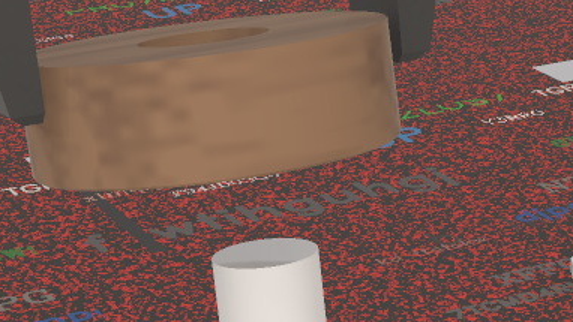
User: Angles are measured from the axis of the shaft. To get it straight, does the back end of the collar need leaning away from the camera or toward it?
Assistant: Toward the camera
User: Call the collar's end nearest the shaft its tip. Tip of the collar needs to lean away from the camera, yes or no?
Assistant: Yes
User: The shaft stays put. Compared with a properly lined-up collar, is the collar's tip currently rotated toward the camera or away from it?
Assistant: The tip is rotated 4° toward the camera.
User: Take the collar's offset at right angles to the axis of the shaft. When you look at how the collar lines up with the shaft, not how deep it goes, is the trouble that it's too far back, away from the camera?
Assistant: No
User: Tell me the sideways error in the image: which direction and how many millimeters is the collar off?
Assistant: Left, 3.7 mm
